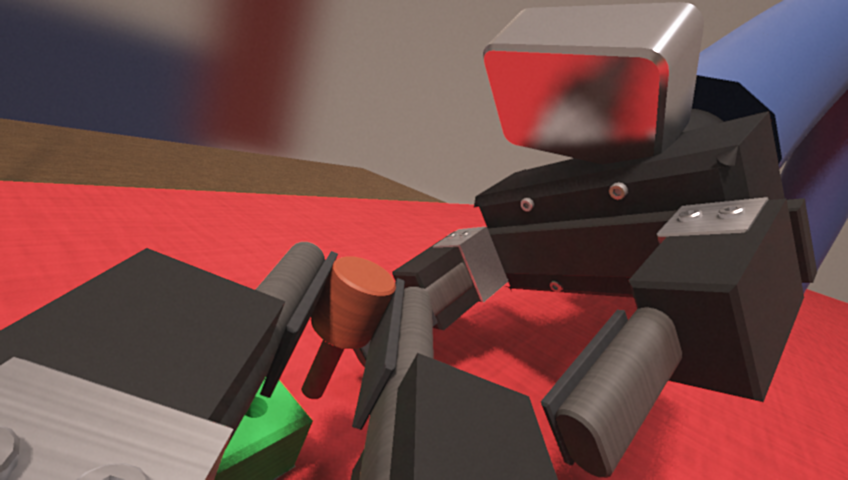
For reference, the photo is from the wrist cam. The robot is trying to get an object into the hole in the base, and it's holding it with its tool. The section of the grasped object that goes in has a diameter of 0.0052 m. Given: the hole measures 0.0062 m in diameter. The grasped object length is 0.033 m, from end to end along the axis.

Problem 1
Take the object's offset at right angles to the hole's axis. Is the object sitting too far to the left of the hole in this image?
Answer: No
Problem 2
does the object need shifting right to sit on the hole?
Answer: no
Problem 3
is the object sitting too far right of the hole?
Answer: yes
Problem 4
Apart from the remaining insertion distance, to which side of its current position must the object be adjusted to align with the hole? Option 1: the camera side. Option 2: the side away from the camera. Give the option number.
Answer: 2
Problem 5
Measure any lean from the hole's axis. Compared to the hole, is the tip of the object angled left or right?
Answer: Left.
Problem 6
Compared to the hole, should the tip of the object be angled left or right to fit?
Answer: Right.
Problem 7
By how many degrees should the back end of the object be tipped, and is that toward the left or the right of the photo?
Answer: 2°, toward the left.
